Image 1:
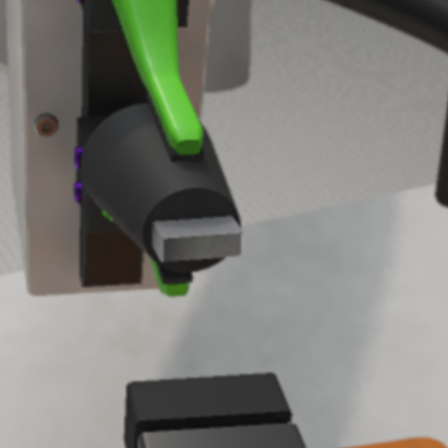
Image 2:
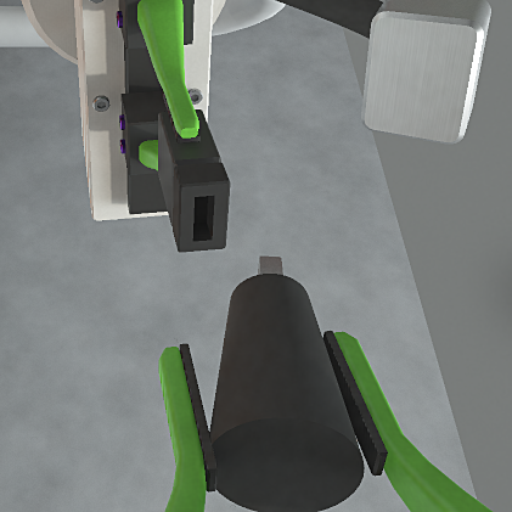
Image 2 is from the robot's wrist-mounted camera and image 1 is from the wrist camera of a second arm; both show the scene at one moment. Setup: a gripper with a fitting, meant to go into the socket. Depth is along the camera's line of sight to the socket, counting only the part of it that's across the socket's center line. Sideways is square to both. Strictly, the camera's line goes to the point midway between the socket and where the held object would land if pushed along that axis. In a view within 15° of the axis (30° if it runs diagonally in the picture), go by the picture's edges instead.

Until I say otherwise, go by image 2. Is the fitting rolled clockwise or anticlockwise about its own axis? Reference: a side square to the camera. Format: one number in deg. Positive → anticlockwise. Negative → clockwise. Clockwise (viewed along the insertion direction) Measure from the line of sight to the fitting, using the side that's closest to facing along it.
-8
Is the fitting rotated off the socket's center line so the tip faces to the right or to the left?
Right
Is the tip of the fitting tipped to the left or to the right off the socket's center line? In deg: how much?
12° right
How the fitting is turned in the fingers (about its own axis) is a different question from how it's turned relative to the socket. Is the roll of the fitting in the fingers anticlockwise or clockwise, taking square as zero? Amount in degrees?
0°
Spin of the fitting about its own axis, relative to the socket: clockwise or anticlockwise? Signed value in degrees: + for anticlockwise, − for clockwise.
0
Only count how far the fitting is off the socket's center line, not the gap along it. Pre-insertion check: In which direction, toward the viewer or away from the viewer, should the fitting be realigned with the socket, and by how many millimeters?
Away from the viewer, 3 mm
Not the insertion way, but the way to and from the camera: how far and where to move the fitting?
3 mm farther from the camera
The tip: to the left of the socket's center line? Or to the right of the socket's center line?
Right
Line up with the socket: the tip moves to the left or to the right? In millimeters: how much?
7 mm left
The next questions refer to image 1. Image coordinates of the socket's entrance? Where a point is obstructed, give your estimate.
(197, 406)
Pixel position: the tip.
(202, 247)
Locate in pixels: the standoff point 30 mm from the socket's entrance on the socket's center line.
(150, 256)
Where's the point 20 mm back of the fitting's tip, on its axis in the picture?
(168, 194)
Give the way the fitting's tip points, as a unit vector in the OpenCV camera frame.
[0.06, 0.38, -0.92]
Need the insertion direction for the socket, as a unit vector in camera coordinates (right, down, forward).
[0.05, 0.56, -0.83]
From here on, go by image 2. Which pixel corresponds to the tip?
(267, 279)
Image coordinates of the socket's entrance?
(203, 218)
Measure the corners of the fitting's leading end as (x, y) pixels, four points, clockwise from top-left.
(259, 255), (280, 256), (274, 301), (254, 300)
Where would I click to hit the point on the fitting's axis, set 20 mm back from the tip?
(275, 377)
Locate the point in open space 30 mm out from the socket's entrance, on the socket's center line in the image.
(240, 334)
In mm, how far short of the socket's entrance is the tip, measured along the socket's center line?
23 mm
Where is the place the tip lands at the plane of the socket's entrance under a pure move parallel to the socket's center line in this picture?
(234, 195)
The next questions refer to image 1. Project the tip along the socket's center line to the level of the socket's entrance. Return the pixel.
(248, 365)
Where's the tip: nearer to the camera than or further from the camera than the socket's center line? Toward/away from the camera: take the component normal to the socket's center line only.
Nearer
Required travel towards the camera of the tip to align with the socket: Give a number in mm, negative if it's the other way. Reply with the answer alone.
-4
